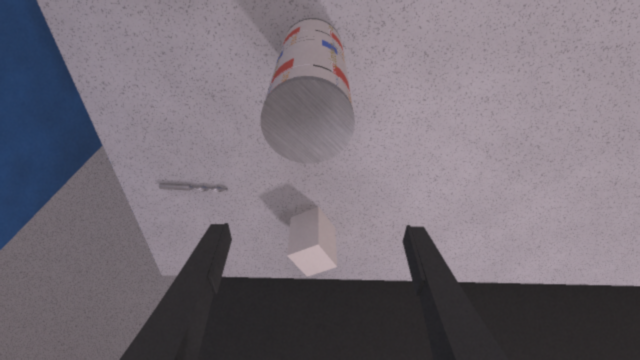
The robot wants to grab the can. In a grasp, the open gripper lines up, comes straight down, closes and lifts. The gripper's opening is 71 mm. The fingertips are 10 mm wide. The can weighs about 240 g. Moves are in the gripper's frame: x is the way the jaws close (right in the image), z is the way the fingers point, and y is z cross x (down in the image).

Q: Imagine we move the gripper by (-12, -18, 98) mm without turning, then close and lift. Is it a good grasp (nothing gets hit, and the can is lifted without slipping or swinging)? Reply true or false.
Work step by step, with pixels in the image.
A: Open fingertips: (241, 90) and (357, 92)
Their height above the table: 108 mm
Way in: clear.
The fingers overlap it by 26 mm from their tips.
Width at the pads: 52 mm
Once gripped, the pads press on it about 10° from head-on.
Weight: about 240 g
Center of mass: (310, 79), 9 mm horizontally from the middle of where it's gripped
The pads can hold that.
Answer: true

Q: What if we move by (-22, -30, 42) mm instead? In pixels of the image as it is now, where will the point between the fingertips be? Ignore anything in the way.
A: (270, 115)

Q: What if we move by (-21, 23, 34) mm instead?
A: (277, 212)

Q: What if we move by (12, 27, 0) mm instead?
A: (343, 271)

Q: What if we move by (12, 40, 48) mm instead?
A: (337, 217)
